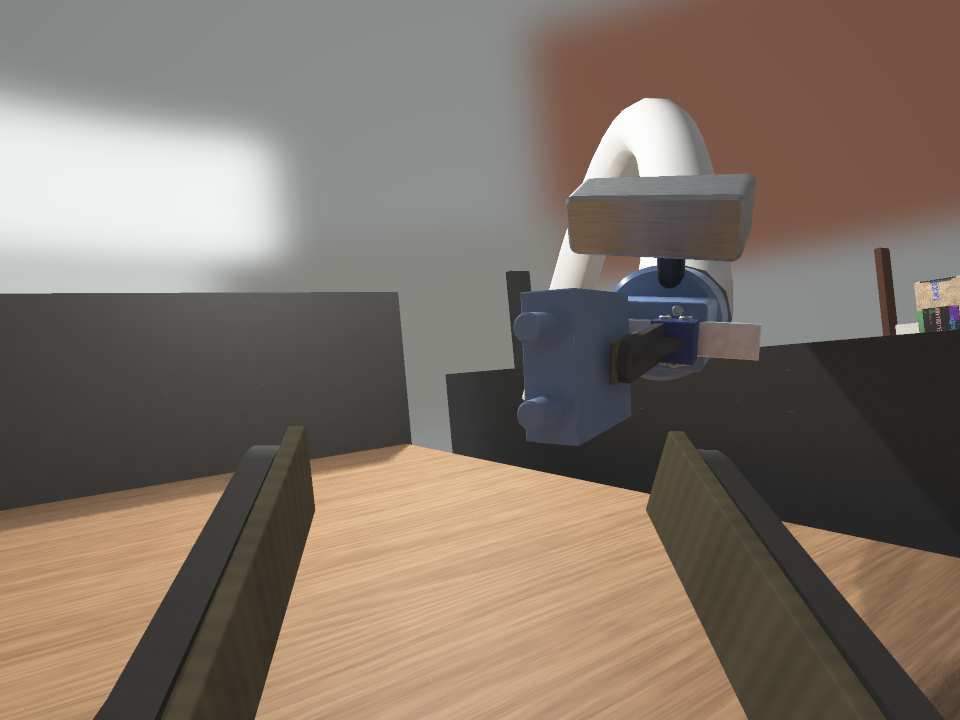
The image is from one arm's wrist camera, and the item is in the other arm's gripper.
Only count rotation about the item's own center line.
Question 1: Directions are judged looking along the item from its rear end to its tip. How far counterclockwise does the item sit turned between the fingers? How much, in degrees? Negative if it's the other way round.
-5.1
